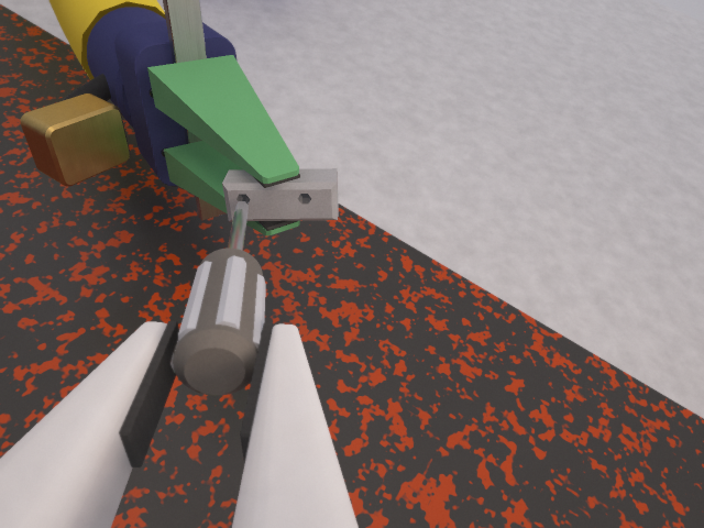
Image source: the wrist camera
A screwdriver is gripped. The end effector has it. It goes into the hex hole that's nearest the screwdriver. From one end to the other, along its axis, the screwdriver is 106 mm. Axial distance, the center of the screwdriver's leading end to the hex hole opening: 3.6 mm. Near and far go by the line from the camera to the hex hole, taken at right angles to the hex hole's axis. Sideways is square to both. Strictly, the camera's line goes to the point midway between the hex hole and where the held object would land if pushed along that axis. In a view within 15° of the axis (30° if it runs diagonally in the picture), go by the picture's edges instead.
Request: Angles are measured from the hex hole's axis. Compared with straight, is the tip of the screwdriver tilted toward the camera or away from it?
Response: The tip is tilted 9.0° away from the camera.

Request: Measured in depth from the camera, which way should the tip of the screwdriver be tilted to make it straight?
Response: Toward the camera

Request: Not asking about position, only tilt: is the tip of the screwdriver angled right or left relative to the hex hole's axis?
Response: Left

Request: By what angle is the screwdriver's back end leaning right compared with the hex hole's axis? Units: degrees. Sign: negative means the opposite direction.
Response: 3.9

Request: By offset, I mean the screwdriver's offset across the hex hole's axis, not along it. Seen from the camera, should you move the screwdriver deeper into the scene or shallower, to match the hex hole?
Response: Shallower

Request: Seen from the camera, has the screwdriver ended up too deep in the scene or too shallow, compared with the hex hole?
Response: Too deep

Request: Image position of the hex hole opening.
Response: x=243, y=199

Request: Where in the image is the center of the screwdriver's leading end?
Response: x=242, y=206

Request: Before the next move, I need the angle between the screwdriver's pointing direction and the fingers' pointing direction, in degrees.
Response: 9.8°

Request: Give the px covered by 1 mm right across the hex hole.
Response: 2.4

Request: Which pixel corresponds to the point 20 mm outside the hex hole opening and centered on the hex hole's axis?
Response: x=234, y=223

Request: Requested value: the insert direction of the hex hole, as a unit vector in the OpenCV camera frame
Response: [0.00, -0.56, 0.83]

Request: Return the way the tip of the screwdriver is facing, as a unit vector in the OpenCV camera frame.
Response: [-0.13, -0.46, 0.88]

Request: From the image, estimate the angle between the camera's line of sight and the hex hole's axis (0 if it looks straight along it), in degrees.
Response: 29.6°

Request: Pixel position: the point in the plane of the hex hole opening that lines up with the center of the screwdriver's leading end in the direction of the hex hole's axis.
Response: x=243, y=202

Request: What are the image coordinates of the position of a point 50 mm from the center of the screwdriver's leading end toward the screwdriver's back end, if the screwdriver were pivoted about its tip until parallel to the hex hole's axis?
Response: x=216, y=276
